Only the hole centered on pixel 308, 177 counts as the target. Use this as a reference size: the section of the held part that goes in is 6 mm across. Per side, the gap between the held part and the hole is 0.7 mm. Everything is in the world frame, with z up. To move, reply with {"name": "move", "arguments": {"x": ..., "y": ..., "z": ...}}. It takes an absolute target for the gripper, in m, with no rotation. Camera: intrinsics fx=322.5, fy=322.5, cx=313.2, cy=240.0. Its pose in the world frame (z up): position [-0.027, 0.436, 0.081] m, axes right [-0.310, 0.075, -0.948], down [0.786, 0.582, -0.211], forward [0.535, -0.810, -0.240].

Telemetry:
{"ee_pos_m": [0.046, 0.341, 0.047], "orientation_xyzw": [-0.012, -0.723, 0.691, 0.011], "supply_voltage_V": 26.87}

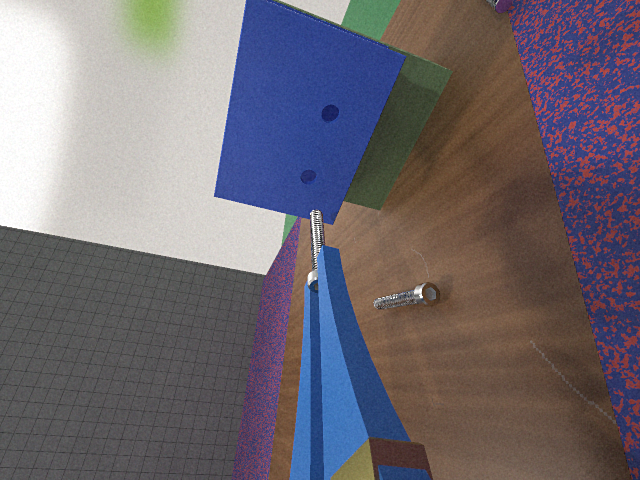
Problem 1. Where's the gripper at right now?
[0.046, 0.341, 0.047]
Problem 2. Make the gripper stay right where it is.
{"name": "move", "arguments": {"x": 0.046, "y": 0.341, "z": 0.047}}
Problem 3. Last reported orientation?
[-0.012, -0.723, 0.691, 0.011]
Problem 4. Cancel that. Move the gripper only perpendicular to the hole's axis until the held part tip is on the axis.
{"name": "move", "arguments": {"x": 0.035, "y": 0.341, "z": 0.054}}
